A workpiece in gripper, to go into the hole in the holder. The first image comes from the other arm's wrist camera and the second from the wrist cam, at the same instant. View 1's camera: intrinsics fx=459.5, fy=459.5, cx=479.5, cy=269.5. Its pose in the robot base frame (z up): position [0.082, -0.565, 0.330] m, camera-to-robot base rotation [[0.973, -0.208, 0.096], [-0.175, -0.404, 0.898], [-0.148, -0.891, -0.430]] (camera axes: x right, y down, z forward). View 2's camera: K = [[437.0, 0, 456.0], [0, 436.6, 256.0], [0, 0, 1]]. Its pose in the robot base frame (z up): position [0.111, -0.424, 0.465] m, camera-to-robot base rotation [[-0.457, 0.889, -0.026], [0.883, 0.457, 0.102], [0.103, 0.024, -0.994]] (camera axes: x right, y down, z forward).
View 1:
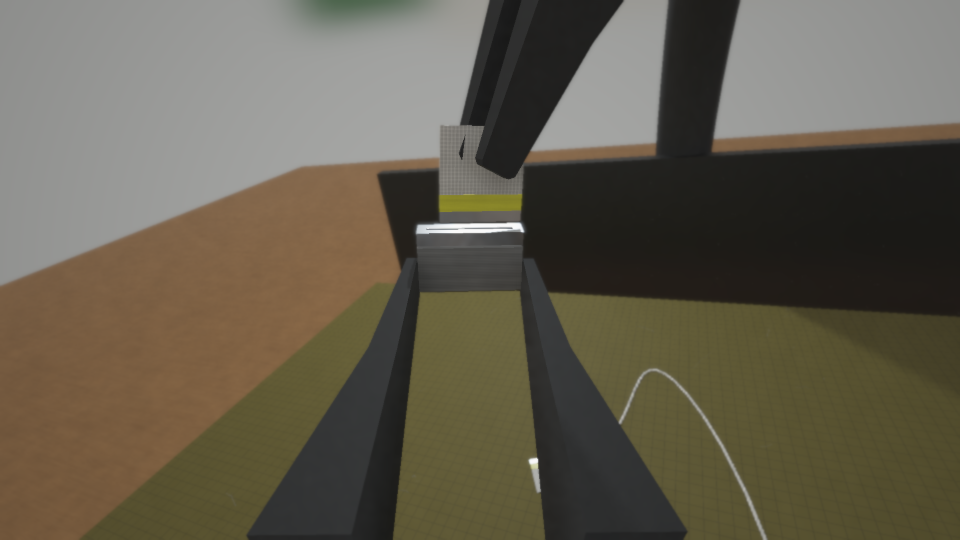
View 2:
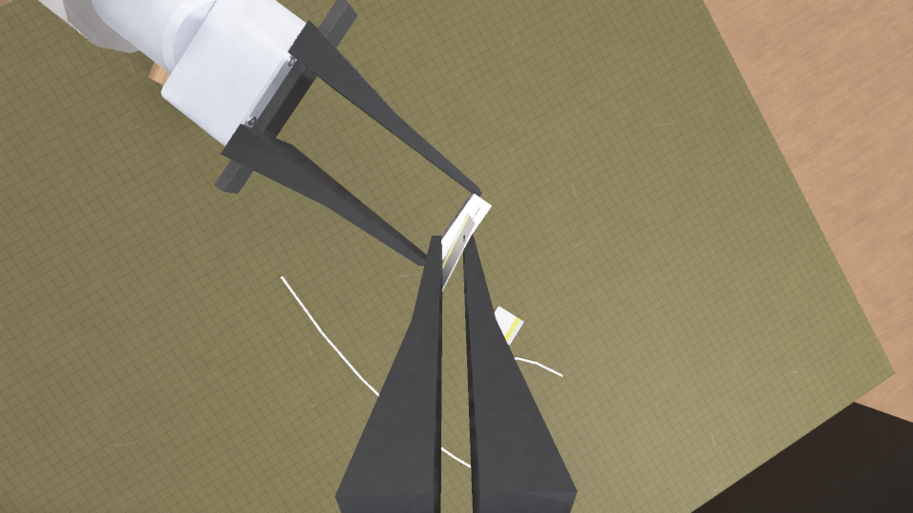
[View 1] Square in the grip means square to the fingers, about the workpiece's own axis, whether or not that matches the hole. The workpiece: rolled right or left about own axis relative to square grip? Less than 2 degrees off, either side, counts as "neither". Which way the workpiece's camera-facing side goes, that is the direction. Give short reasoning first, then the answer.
Across its leading end, its midline runs from (440, 222) to (518, 220)
Square in the fingers, that would run from (447, 227) to (509, 216)
So it's rolled about 27° left
So: left

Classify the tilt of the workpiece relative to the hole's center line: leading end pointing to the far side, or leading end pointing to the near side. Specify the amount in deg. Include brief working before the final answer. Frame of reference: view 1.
If it were straight, the workpiece would be seen about 72° from end-on
It's seen about 75° from end-on
Its back end leans 75 - 72 = 3° to the far side, so its leading end points to the near side
So: near side, 3 degrees

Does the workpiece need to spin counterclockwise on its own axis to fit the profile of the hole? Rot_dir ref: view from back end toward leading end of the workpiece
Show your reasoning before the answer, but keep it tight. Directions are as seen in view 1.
Across its leading end, its midline runs from (440, 222) to (518, 220)
Matched to the hole, that would run from (440, 221) to (520, 222)
So it's rolled about 9° counterclockwise
So: no
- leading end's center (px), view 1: (480, 221)
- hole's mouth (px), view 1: (469, 228)
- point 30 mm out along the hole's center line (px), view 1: (469, 144)
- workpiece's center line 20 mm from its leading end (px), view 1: (482, 165)
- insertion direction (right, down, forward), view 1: [0.00, 0.91, 0.41]
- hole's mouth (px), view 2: (458, 235)
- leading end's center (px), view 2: (452, 243)
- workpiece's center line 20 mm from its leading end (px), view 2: (455, 252)
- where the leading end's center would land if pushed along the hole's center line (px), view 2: (452, 242)
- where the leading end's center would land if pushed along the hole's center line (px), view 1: (480, 228)
